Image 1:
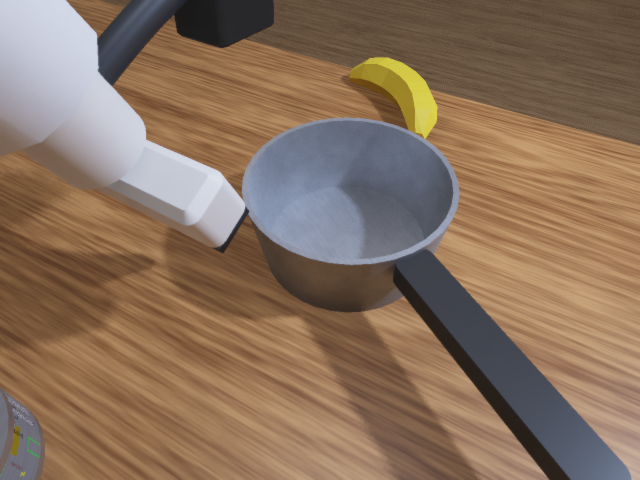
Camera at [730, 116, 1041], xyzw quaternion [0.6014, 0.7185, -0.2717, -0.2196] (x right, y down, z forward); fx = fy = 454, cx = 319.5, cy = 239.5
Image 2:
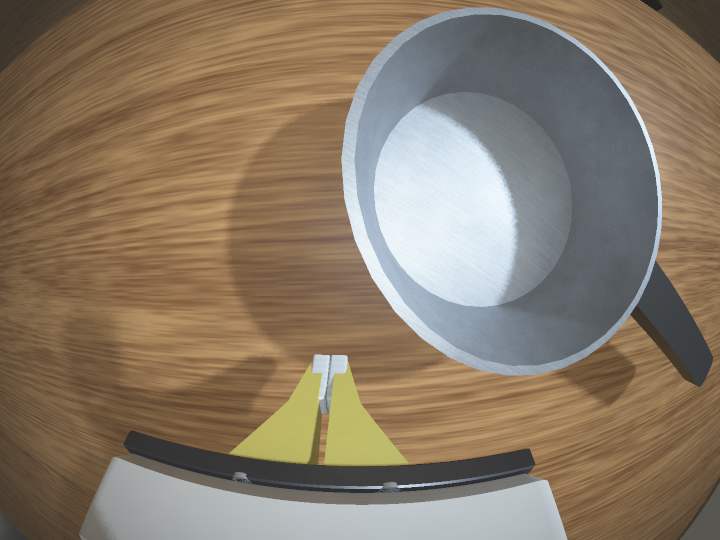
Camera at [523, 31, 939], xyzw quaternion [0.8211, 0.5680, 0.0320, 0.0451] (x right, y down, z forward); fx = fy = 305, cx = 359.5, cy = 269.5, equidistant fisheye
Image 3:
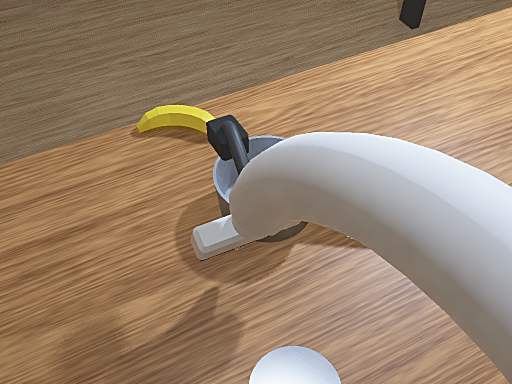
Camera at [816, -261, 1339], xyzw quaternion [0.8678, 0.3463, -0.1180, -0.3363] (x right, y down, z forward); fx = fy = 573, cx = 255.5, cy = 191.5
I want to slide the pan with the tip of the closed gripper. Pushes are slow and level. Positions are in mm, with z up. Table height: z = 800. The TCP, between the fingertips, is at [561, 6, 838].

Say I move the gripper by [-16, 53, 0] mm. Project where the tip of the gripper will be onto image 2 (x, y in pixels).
[457, 268]

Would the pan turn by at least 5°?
No

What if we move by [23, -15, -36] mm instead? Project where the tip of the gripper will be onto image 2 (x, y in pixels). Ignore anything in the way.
[328, 382]
